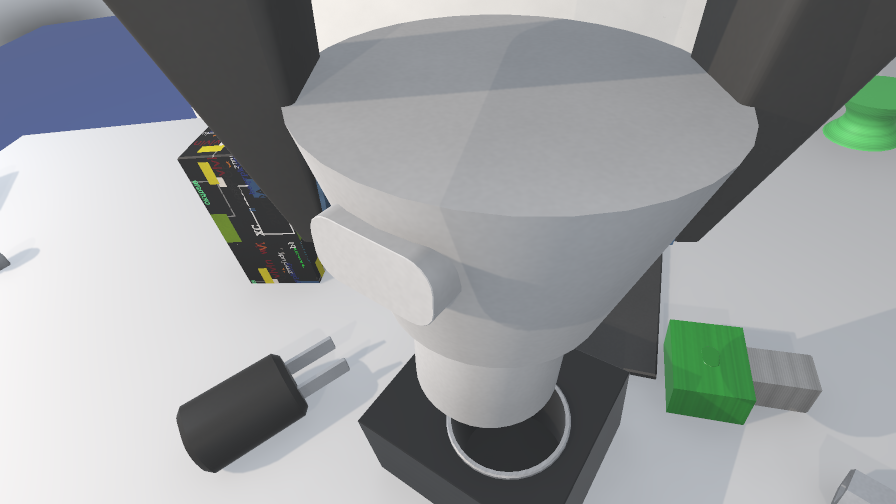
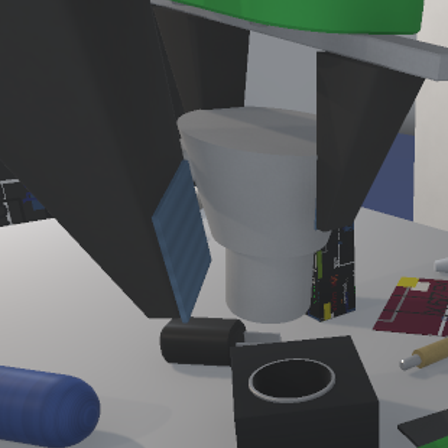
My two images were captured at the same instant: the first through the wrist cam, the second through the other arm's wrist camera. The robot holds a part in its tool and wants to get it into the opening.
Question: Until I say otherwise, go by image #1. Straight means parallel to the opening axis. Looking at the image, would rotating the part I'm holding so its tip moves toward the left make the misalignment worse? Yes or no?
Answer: Yes
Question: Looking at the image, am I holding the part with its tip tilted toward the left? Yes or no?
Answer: Yes
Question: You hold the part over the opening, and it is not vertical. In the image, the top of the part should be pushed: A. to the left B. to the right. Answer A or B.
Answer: A
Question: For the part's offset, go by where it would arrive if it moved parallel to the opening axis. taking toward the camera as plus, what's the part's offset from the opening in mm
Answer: +5.9 mm
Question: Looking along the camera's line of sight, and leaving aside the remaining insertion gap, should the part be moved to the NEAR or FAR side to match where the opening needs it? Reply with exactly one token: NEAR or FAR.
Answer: FAR
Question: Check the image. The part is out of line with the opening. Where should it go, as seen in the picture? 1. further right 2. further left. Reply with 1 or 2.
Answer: 1
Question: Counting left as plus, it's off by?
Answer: 3.5 mm
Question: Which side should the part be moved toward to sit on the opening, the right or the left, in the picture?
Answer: right
